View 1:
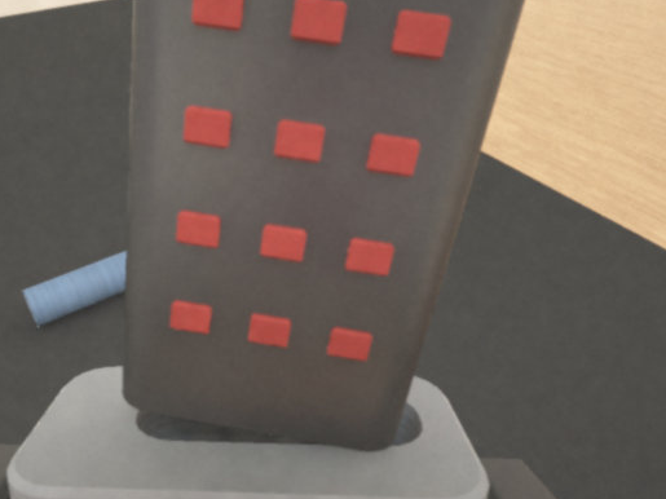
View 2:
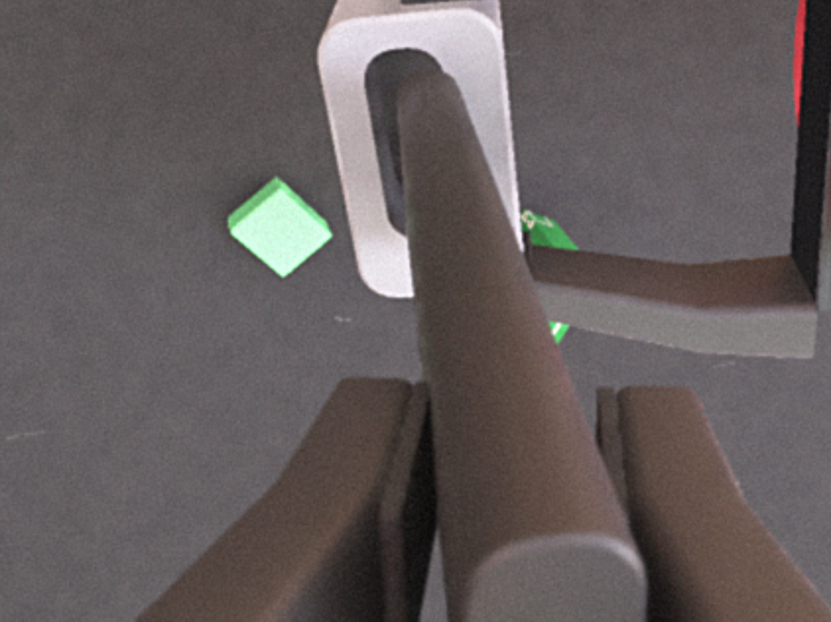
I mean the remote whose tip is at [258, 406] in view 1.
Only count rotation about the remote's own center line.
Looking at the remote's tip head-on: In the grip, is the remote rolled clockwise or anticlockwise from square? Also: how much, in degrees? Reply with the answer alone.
2° clockwise
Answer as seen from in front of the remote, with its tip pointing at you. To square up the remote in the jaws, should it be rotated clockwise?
no
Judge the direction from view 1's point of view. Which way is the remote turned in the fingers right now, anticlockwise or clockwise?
anticlockwise
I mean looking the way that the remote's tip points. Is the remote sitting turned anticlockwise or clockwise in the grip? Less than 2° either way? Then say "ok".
ok
